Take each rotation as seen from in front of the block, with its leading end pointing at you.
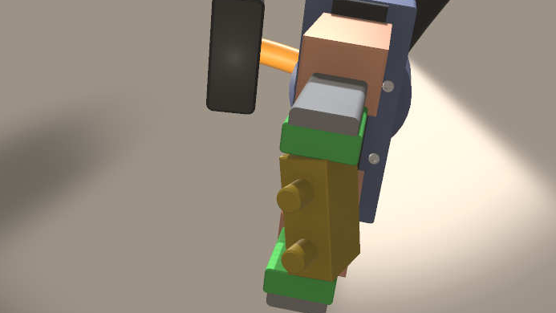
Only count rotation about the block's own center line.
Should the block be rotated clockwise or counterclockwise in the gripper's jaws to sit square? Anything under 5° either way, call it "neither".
Clockwise
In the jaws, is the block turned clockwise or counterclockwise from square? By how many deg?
13° counterclockwise
